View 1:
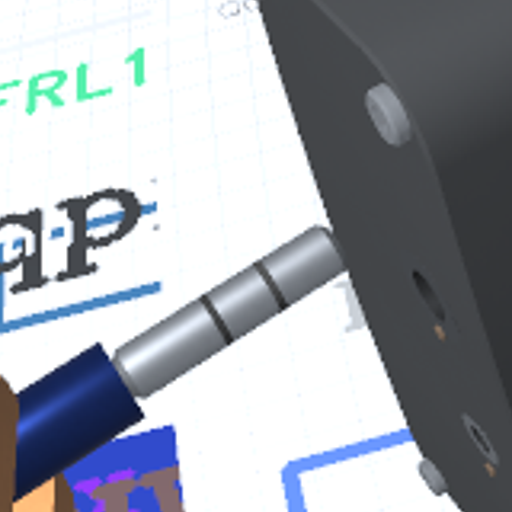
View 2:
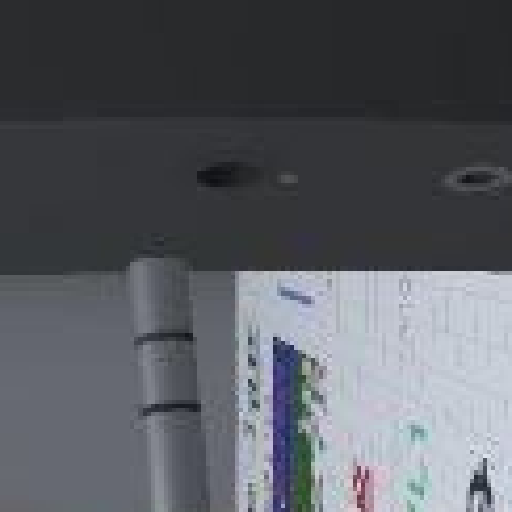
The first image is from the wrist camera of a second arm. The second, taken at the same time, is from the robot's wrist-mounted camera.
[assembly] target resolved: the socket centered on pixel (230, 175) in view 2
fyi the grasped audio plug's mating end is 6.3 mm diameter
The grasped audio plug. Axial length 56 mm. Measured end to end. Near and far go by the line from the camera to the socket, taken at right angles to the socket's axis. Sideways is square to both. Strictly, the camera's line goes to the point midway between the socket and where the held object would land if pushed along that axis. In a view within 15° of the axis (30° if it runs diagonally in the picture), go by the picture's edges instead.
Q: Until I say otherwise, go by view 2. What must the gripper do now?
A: Swing the grasped audio plug's tail end 2.9 degrees left, pivoting on its tip. Shift the grasped audio plug 8.3 mm right and 6.3 mm to the near side. Then guide it straight in.
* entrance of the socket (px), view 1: (429, 295)
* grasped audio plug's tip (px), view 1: (336, 244)
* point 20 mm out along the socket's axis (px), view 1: (287, 381)
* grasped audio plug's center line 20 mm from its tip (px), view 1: (194, 333)
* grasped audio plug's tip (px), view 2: (155, 258)
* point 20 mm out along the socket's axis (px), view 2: (242, 361)
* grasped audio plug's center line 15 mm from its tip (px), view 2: (168, 393)
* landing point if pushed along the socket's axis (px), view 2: (152, 201)
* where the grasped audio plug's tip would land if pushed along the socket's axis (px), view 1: (383, 217)
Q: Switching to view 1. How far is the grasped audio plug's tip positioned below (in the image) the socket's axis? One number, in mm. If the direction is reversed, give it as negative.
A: -10.4
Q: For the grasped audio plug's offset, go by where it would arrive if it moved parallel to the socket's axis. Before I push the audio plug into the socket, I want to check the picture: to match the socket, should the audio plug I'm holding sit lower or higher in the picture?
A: lower
